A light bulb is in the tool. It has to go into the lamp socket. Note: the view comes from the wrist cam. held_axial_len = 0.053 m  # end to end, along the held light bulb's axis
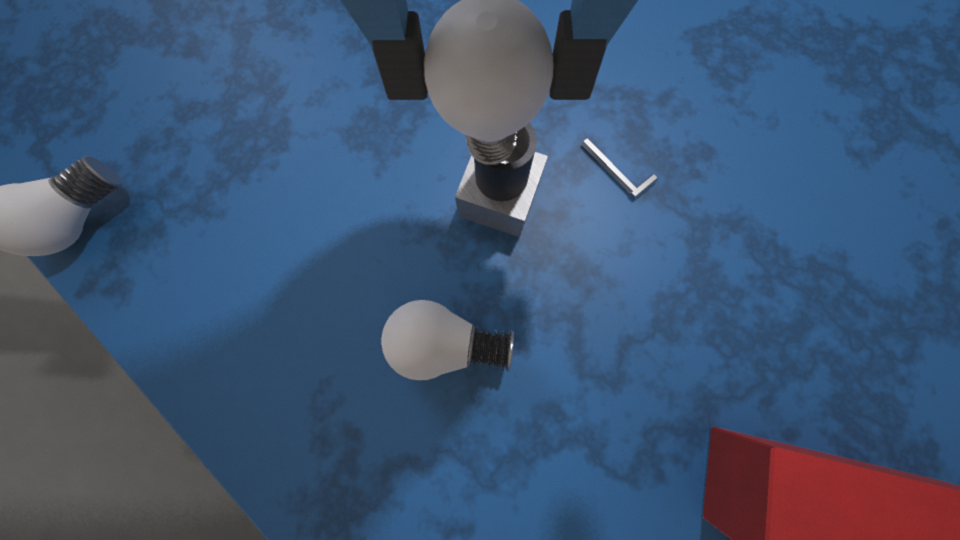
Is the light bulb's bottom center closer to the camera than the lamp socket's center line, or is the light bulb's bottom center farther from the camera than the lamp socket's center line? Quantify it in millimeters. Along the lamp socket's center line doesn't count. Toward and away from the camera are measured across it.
Closer, 2.5 mm
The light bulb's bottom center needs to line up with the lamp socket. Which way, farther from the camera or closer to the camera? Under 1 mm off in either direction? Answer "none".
Farther
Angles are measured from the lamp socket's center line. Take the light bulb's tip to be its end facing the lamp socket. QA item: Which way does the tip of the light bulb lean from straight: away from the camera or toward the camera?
The tip leans 3° away from the camera.
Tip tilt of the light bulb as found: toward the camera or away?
As found, the tip is tilted 3° away from the camera.
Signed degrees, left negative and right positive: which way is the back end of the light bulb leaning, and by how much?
-2°
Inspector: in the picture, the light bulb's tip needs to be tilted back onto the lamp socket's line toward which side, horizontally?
Left
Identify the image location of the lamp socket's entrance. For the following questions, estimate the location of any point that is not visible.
[504, 140]
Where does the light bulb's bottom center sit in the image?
[491, 143]
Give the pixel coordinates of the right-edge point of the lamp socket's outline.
[529, 141]
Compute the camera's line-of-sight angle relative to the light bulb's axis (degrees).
28 degrees
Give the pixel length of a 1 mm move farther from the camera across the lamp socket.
2.6
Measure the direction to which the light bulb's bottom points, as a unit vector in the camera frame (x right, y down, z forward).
[0.05, 0.16, 0.99]
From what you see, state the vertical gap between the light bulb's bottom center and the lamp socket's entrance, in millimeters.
1.9 mm
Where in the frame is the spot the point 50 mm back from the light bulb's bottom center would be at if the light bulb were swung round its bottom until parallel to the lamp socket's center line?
[493, 20]
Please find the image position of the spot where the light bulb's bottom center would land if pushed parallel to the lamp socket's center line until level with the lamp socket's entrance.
[491, 146]
